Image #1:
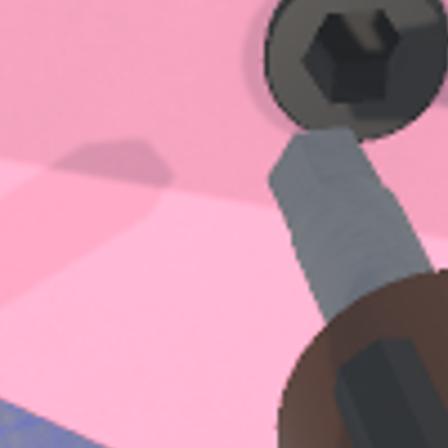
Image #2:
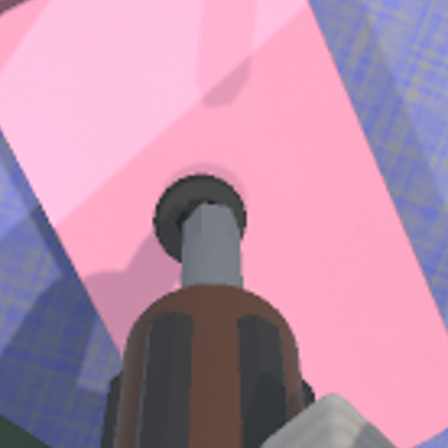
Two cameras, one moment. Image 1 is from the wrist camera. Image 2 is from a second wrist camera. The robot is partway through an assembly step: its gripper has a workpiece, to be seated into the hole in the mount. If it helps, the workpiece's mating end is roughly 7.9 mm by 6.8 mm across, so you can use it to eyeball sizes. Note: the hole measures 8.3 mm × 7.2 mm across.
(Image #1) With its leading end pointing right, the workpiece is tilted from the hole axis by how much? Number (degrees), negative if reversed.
-14

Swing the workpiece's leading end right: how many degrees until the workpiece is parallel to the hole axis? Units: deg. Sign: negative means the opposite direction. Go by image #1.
14

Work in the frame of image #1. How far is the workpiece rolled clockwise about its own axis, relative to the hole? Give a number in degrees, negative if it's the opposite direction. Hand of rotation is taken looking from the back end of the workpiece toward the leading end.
4

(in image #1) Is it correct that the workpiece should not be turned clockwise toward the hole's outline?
Yes

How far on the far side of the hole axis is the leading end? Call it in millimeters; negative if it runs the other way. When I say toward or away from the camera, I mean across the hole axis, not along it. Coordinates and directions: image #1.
3.6

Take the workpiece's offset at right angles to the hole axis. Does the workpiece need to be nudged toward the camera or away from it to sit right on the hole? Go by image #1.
Toward it

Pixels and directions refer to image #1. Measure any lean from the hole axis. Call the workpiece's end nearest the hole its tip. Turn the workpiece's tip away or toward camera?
away

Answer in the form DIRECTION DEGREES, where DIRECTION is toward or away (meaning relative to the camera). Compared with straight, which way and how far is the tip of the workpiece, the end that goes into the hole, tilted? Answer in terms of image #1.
toward 2
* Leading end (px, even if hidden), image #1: [318, 170]
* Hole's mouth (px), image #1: [355, 57]
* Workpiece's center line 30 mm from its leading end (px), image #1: [411, 363]
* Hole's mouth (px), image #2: [201, 223]
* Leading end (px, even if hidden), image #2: [211, 225]
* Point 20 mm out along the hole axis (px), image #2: [230, 261]
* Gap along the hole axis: 14.7 mm
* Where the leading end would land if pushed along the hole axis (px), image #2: [192, 200]
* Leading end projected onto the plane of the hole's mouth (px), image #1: [329, 101]

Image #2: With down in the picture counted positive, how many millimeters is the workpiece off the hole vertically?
-3.6 mm

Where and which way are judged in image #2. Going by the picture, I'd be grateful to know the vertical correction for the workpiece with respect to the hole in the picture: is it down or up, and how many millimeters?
Down, 3.6 mm
